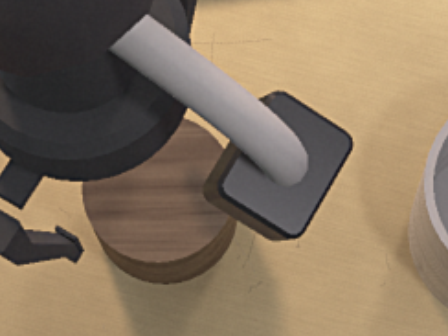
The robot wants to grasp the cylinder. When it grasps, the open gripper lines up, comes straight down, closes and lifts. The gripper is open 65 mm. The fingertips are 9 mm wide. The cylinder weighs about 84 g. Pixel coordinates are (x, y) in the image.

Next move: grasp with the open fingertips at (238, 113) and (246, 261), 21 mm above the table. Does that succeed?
No.
